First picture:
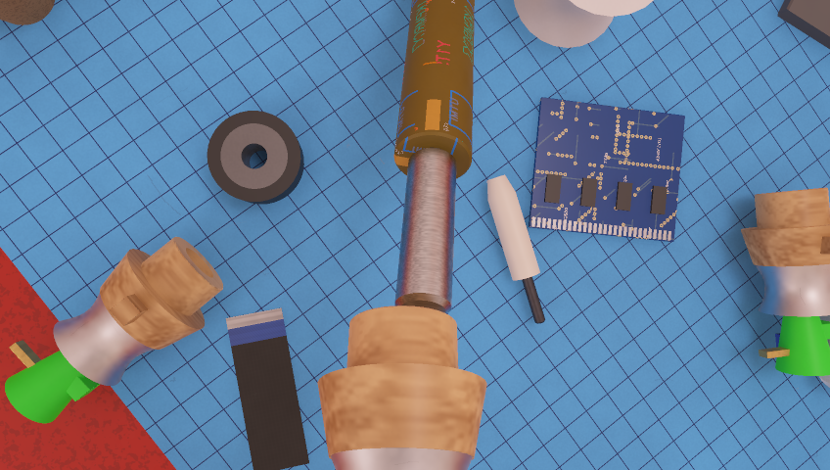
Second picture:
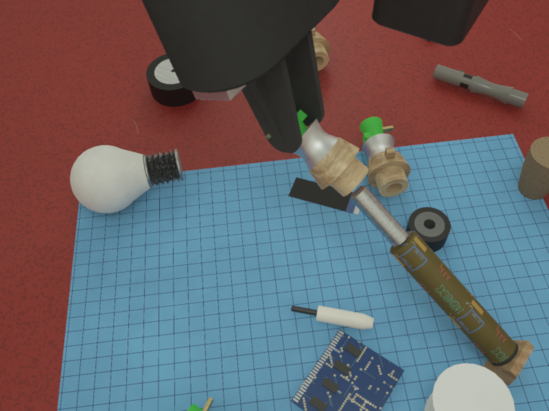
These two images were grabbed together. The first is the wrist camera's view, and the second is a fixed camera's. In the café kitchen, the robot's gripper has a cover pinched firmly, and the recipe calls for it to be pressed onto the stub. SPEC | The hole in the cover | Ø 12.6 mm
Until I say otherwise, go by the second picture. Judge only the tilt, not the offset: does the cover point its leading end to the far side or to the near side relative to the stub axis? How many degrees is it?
near side, 1°

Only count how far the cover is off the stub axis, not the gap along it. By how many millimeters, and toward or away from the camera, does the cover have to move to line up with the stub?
2.4 mm toward the camera.

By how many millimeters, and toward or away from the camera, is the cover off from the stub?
2.4 mm away from the camera.

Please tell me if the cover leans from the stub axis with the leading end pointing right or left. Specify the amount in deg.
right, 6°

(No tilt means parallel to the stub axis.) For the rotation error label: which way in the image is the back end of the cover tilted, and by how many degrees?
Left, 6°
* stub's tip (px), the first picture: [422, 310]
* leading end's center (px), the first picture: [403, 324]
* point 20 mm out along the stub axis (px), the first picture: [416, 404]
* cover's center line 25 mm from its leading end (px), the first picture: [401, 451]
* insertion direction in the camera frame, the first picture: [0.07, -0.83, 0.55]
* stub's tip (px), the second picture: [356, 191]
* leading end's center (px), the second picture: [355, 182]
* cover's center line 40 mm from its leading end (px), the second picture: [306, 138]
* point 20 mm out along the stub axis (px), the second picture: [334, 166]
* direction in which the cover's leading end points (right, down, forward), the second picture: [0.75, 0.65, 0.09]
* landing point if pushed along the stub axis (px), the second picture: [359, 187]
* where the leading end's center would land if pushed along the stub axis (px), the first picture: [404, 308]

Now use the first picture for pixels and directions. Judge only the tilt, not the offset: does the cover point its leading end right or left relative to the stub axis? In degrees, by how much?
left, 4°

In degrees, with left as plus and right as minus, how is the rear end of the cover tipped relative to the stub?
-4°
